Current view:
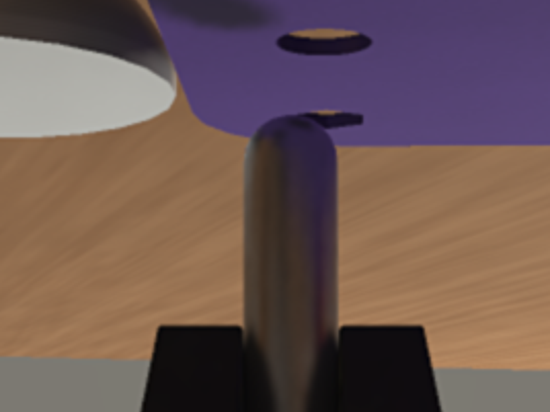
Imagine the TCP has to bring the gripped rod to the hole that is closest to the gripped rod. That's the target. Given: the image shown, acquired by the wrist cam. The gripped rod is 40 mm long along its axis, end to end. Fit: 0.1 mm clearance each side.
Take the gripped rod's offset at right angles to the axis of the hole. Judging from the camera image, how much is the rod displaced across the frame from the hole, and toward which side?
3.3 mm toward the left
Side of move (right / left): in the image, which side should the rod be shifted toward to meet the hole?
Right
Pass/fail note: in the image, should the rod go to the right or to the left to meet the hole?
To the right
